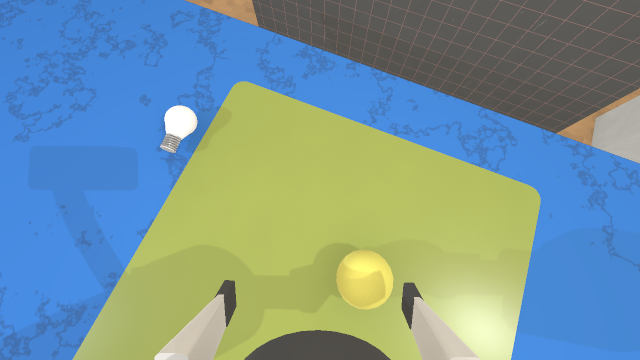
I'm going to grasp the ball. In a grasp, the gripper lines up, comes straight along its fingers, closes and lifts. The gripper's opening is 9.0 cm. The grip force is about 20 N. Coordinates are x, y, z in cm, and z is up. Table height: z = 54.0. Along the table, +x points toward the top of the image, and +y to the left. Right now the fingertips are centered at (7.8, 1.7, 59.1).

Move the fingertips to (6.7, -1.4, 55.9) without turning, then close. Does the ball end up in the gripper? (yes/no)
no
